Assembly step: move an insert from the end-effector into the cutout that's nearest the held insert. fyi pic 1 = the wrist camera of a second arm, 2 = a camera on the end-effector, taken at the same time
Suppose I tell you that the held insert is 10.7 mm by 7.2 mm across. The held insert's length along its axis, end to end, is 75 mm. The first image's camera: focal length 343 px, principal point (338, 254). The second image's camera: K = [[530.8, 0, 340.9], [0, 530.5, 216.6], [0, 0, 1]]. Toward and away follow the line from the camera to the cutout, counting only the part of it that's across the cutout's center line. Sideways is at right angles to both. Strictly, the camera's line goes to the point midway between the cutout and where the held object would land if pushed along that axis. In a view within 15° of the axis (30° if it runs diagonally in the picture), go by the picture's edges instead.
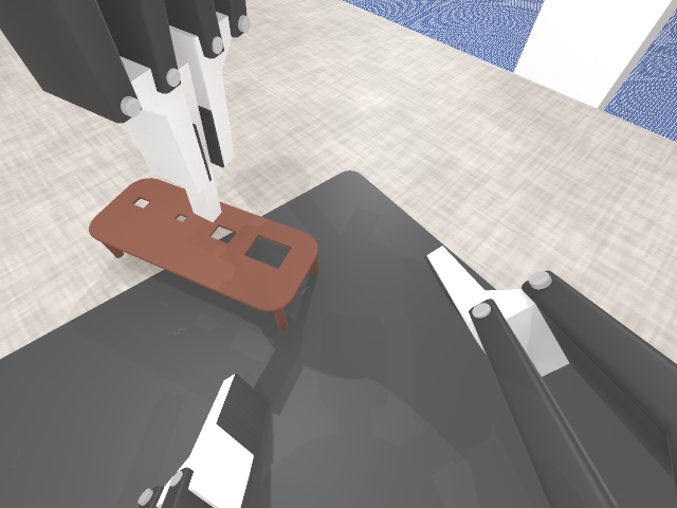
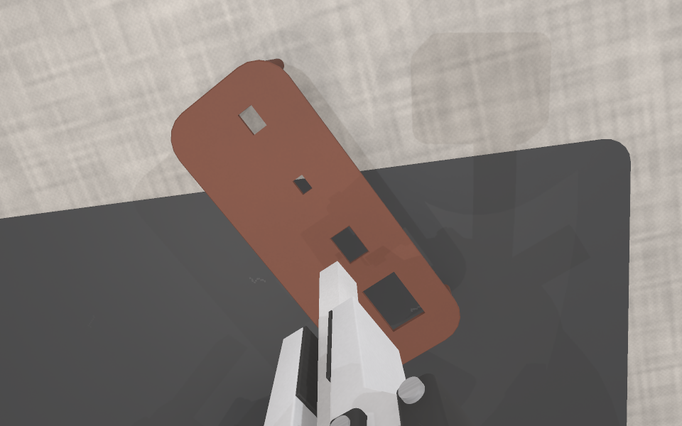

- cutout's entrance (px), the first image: (222, 233)
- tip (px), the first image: (207, 212)
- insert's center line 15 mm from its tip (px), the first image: (202, 192)
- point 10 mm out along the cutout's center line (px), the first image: (217, 221)
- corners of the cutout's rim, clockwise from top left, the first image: (218, 224), (236, 231), (227, 243), (208, 235)
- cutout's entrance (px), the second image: (349, 245)
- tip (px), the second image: (338, 277)
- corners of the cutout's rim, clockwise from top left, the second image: (330, 239), (349, 226), (368, 251), (349, 264)
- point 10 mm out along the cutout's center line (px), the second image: (347, 256)
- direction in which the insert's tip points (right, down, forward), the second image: [-0.03, -0.44, 0.90]
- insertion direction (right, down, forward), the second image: [0.07, -0.32, 0.95]
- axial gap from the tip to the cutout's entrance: 21.7 mm
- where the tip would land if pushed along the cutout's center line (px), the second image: (342, 252)
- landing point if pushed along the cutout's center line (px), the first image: (220, 239)
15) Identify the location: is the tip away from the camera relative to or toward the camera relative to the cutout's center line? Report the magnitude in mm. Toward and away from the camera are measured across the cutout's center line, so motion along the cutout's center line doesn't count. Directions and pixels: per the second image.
away, 3.2 mm
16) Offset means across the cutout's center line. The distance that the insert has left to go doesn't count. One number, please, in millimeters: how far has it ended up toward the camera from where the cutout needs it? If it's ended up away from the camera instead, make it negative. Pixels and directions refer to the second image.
-3.2 mm
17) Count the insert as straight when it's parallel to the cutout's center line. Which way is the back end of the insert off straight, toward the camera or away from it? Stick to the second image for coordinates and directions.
Away from the camera, by 7°.
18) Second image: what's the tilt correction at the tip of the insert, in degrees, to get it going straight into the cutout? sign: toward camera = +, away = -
-7°
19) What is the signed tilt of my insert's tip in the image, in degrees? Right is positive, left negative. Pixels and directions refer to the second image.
-7°
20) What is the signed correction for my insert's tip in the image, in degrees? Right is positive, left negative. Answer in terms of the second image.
7°
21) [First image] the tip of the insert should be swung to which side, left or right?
right
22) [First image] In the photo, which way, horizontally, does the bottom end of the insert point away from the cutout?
Left
